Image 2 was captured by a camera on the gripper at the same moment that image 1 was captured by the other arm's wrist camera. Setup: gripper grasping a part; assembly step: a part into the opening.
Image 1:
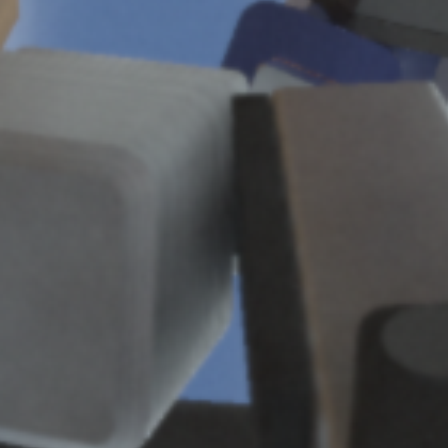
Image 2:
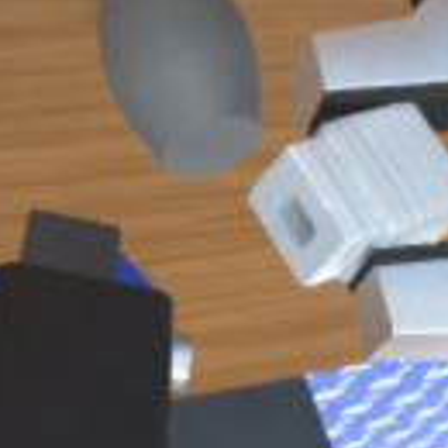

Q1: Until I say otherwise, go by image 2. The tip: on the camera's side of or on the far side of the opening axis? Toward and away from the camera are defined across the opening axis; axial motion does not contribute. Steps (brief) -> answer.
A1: Image 2: tip at (151,291), opening at (294,218)
Image 1: tip at (290,102), opening at (126,157)
Let g be the gap along the axis, d the offset away from image 2's camera, and s the offset downward in image 2
s ≈ 2.8 mm
In image 2 it looks 17.7 mm out along the axis: 0.75 g + 0.66 d - 0.01 s = 17.7
In image 1 it looks 4.7 mm across the axis (down is positive): -0.91 d + 0.42 s = 4.7
Solving: g = 27.0 mm, d = -3.9 mm
Final answer: Camera's side

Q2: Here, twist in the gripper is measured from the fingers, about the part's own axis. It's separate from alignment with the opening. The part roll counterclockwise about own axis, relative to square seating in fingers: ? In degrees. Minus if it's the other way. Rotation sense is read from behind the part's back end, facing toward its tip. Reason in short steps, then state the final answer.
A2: Across its tip, its midline runs from (134,272) to (168,311)
Square in the fingers, that would run from (134,272) to (168,311)
So it's rolled about 0°
Final answer: 0

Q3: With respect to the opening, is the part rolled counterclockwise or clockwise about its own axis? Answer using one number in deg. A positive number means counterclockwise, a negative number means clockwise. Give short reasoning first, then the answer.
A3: Across its tip, its midline runs from (134,272) to (168,311)
Matched to the opening, that would run from (138,267) to (164,316)
So it's rolled about 17° counterclockwise
Final answer: 17

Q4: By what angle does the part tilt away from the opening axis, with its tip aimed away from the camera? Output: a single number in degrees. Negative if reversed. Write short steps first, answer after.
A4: If it were straight, the part would be seen about 57° from end-on
It's seen about 51° from end-on
Its back end leans 57 - 51 = 6° towards the camera, so its tip points away from the camera
Final answer: 6
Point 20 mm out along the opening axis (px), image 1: (216,81)
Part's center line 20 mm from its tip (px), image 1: (333,70)
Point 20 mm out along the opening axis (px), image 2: (172,258)
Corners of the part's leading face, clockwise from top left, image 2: (140,259), (174,298), (162,323), (129,285)
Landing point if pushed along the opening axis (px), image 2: (320,232)
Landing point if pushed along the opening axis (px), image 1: (186,209)
